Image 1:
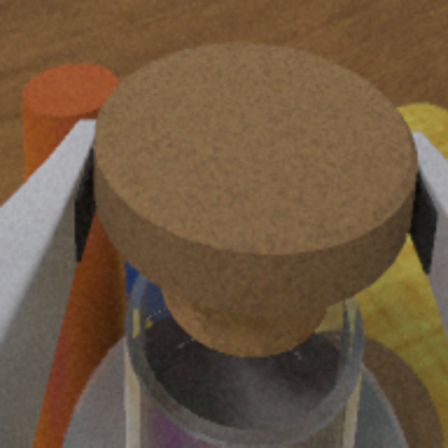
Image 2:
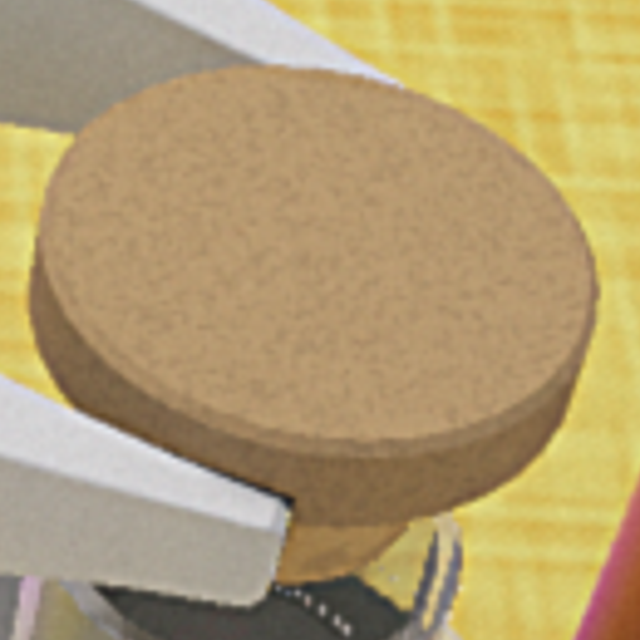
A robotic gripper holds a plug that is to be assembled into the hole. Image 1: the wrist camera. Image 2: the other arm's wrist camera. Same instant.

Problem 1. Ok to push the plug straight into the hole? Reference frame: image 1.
Yes. It's lined up and straight, so push it straight in.
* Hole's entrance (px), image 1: (243, 309)
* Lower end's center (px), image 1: (245, 270)
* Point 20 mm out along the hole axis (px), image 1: (249, 204)
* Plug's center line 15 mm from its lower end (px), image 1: (249, 189)
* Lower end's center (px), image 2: (264, 466)
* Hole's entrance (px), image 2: (250, 524)
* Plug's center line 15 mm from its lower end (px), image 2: (293, 348)
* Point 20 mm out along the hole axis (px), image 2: (287, 370)
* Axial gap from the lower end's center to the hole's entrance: 7.7 mm
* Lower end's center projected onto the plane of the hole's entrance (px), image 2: (250, 524)
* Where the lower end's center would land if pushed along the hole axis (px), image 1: (243, 309)
